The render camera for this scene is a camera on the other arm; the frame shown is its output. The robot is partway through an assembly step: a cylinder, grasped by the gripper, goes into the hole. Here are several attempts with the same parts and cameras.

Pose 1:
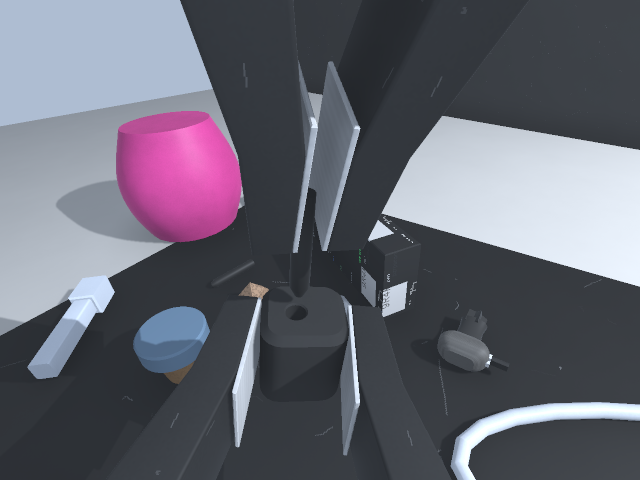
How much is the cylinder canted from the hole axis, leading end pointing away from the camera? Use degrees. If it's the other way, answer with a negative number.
+2
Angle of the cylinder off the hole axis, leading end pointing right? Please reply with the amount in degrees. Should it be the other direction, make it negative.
+1
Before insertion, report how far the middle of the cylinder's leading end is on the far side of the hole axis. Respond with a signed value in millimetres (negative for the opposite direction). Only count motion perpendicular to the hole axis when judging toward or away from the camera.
+3.9

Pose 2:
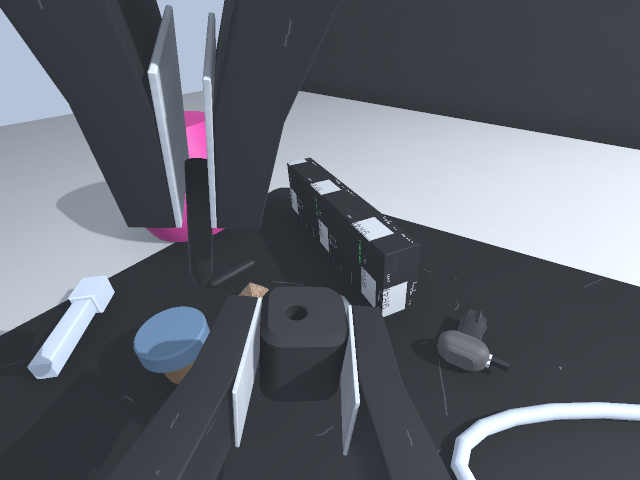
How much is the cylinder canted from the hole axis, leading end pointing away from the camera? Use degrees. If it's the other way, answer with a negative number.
0
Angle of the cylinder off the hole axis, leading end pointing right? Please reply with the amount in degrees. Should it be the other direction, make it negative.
-4

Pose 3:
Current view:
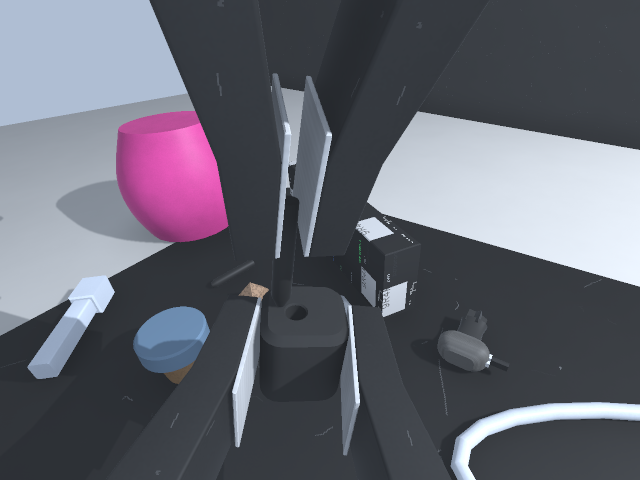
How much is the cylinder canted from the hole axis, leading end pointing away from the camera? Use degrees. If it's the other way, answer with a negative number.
-3
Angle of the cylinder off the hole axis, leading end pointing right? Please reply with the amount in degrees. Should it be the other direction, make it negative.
-1
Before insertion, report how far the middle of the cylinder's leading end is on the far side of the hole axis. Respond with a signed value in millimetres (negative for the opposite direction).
+2.8

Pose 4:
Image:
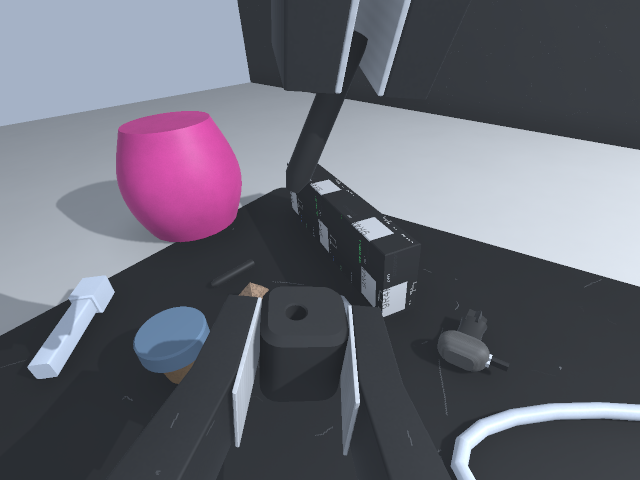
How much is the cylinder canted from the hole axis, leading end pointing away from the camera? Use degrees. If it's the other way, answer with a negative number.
-13
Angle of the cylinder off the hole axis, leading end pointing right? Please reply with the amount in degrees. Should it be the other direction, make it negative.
-18
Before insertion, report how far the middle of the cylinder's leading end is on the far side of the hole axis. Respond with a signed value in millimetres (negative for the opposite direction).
-0.9

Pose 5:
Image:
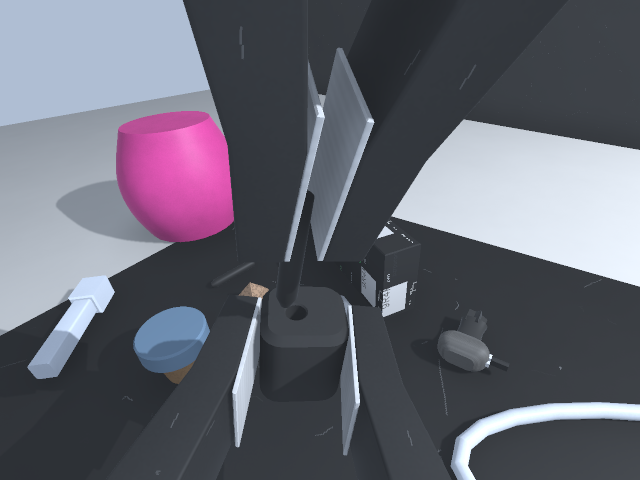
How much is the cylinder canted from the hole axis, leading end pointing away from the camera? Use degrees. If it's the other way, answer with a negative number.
+3
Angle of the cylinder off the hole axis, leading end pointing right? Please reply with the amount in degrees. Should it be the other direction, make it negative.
-3
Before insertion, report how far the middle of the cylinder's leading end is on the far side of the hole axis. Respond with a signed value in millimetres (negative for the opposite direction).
-4.3

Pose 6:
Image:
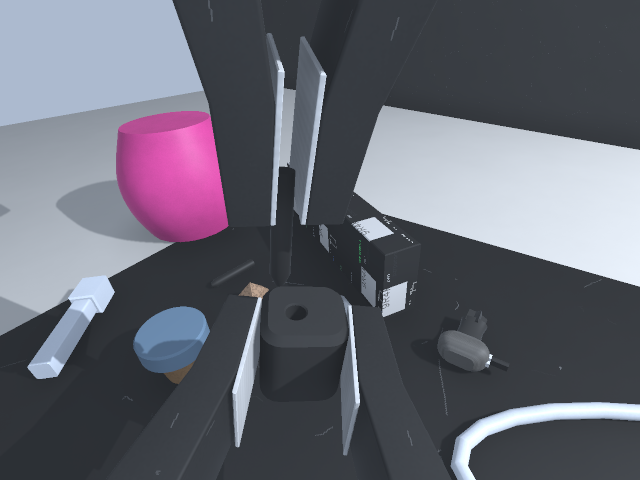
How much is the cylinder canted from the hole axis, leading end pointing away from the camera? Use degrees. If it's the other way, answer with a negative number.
-4
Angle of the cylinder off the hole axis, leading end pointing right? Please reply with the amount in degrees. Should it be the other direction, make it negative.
+1
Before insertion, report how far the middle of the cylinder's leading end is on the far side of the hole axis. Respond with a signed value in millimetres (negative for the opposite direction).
+4.1

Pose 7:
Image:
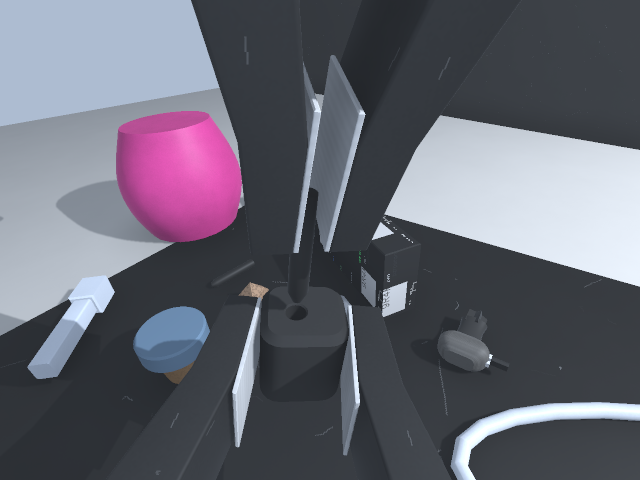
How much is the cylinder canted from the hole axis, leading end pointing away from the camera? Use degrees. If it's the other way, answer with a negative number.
0
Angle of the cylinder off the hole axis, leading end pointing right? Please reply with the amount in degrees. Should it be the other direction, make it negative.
0
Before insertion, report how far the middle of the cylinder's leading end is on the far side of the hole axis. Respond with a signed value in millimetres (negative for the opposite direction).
0.0

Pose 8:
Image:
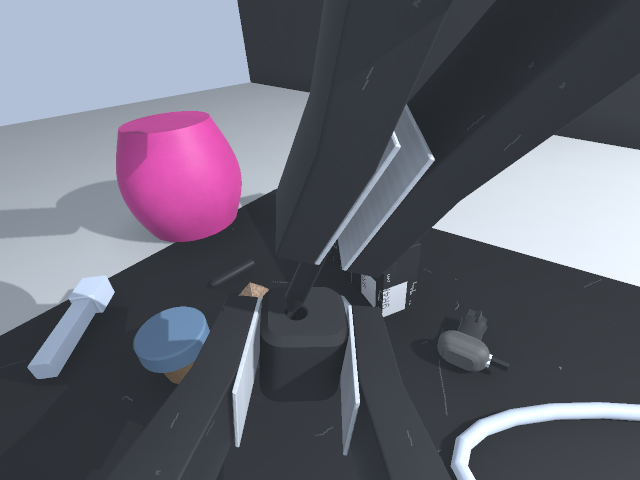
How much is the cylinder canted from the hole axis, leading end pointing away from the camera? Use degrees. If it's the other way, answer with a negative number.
-3
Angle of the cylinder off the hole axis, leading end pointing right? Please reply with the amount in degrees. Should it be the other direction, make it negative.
-16
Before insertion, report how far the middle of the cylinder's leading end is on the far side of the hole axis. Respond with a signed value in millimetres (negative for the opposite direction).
-0.5
